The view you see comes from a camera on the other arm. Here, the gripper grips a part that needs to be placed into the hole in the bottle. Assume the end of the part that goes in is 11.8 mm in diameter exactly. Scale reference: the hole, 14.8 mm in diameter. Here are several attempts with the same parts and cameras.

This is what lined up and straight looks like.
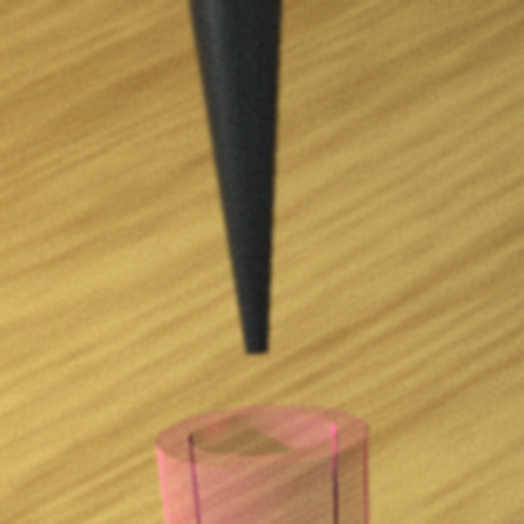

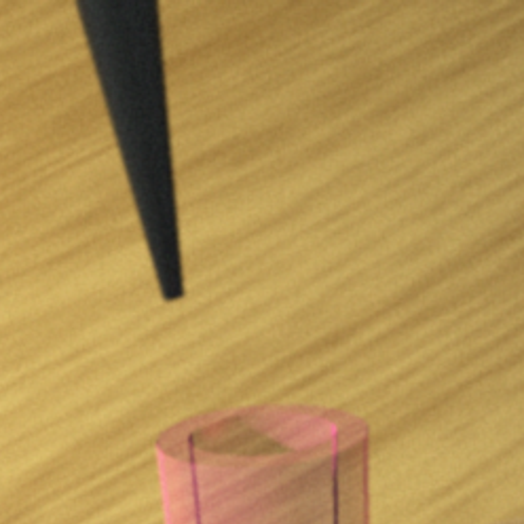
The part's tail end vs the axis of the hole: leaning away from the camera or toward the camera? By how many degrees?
toward, 6°
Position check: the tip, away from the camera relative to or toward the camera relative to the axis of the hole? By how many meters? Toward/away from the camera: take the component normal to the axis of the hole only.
away, 0.010 m

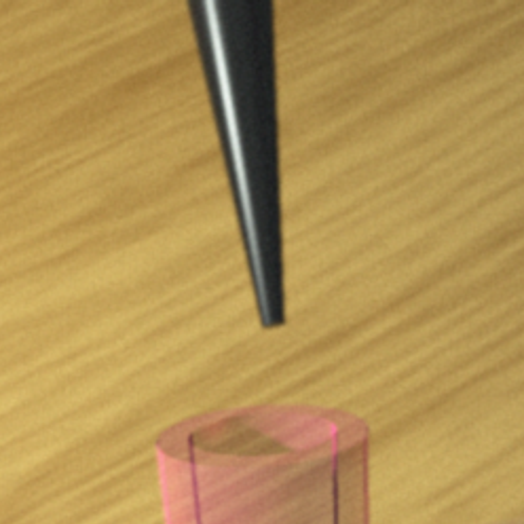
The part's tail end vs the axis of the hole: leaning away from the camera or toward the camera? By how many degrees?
away, 20°
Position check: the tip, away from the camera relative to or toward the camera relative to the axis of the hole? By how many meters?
away, 0.001 m
